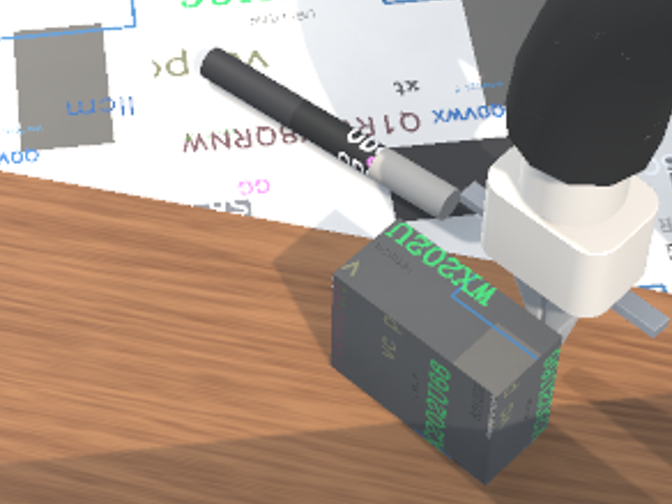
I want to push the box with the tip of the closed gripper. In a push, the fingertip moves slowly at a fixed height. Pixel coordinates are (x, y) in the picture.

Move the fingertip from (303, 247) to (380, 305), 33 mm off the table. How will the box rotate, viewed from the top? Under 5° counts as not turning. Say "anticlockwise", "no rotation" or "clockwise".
no rotation
